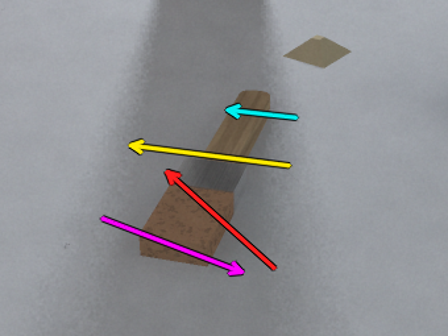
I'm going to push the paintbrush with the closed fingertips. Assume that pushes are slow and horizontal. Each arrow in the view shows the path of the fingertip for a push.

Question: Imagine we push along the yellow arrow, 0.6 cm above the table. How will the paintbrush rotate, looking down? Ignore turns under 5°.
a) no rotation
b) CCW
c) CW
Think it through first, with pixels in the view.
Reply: The push goes from (288, 165) to (131, 145).
In the view, it goes mostly left.
The center of mass is at (215, 174).
The push's line passes above the center of mass.
Pushing left, above the center of mass, turns it counterclockwise.
Answer: b
